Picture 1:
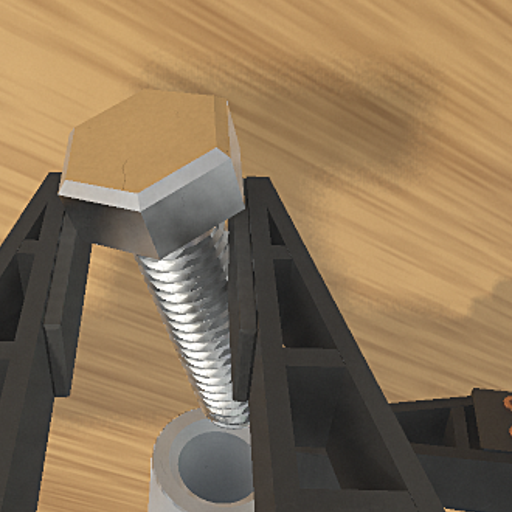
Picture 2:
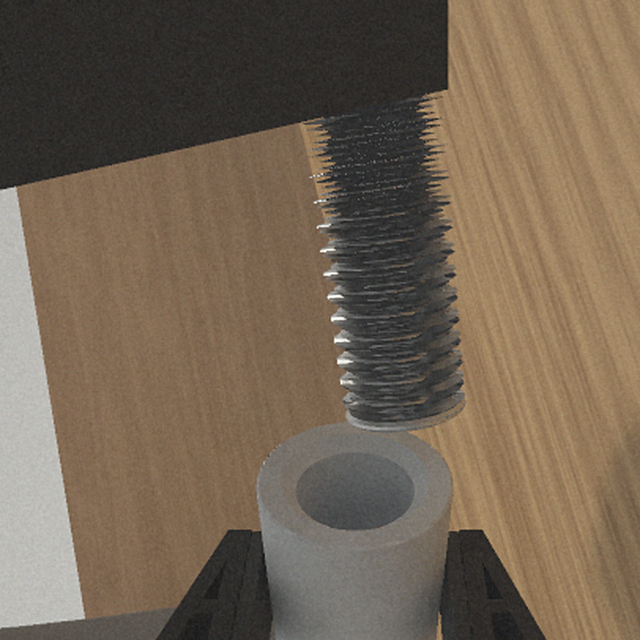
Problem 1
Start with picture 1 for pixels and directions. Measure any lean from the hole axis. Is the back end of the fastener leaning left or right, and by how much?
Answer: Left, 17°

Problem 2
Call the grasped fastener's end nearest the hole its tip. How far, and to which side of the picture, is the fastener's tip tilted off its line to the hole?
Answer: 17° to the right

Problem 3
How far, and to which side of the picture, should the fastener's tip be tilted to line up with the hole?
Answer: 17° to the left

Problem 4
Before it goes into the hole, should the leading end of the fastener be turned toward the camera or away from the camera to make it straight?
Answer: toward

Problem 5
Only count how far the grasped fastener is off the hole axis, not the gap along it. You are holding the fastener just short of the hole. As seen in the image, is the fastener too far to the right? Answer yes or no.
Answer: Yes

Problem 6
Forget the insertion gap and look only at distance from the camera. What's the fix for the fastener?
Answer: Move it toward the camera.

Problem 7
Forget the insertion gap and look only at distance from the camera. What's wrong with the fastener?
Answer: Too far from the camera.
